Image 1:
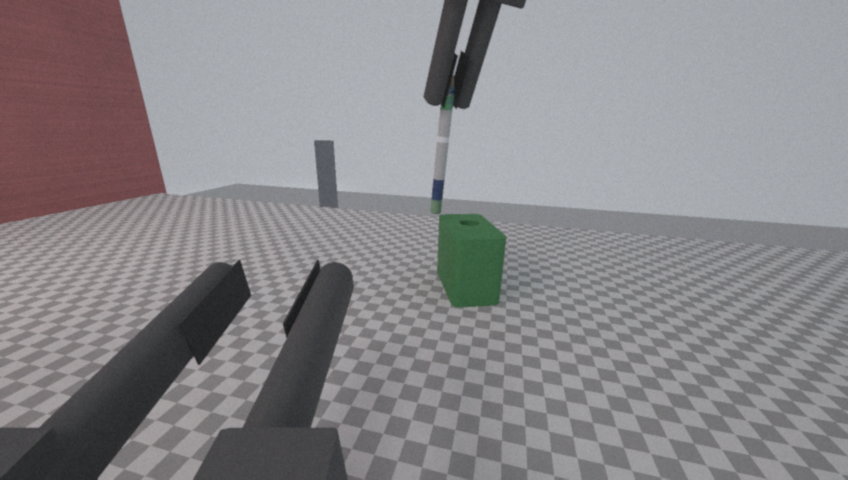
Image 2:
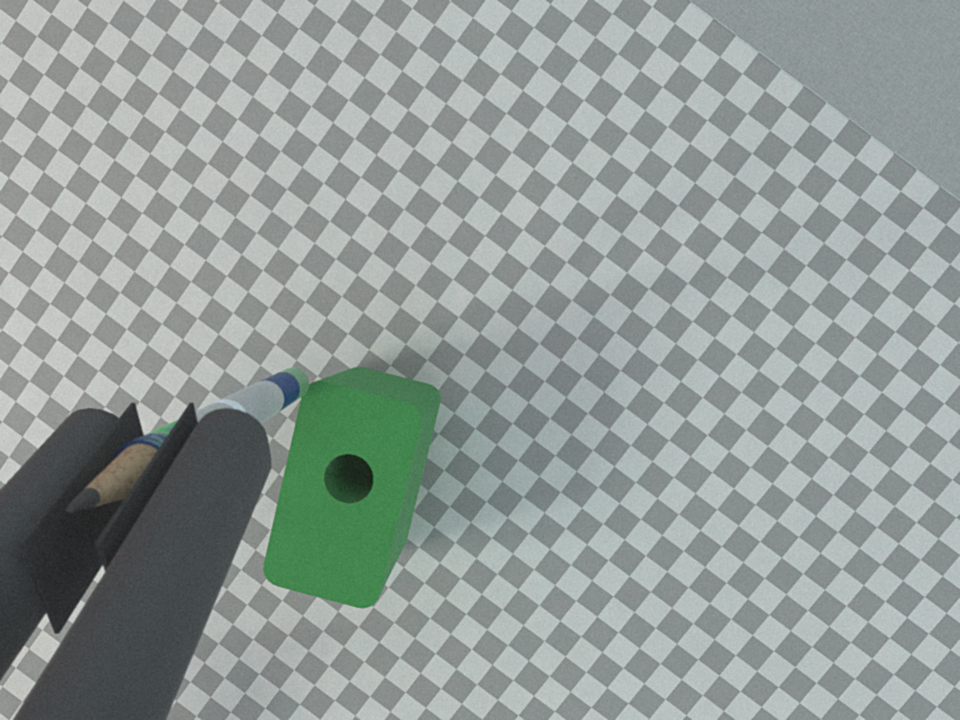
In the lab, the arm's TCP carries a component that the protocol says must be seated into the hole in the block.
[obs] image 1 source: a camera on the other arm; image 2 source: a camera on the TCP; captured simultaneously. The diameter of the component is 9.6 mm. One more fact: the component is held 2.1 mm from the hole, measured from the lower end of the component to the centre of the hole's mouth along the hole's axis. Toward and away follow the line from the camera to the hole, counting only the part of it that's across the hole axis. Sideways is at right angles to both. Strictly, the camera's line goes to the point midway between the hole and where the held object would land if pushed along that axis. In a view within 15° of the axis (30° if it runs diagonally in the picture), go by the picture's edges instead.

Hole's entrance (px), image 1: (469, 222)
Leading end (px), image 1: (435, 212)
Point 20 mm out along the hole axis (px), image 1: (470, 197)
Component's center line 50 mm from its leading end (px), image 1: (441, 151)
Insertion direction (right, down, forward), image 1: [-0.02, 0.94, 0.34]
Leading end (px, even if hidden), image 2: (293, 382)
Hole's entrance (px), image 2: (348, 478)
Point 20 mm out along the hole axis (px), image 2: (331, 496)
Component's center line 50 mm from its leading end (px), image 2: (237, 414)
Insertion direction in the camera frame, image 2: [0.06, -0.07, 1.00]
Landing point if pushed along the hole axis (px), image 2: (296, 382)
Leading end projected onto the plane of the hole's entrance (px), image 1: (435, 215)

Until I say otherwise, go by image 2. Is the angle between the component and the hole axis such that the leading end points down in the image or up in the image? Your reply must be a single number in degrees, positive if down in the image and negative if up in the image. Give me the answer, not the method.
-4

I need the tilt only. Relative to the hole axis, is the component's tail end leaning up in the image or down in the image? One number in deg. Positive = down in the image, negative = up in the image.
4

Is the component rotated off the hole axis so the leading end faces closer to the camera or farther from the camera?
Farther

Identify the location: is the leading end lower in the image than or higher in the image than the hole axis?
Higher

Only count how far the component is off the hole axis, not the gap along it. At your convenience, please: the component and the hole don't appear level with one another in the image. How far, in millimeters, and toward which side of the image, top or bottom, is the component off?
Toward the top, 33.3 mm

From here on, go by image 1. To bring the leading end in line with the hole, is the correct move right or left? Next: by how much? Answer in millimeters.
Right, 27.6 mm

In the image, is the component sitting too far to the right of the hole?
No
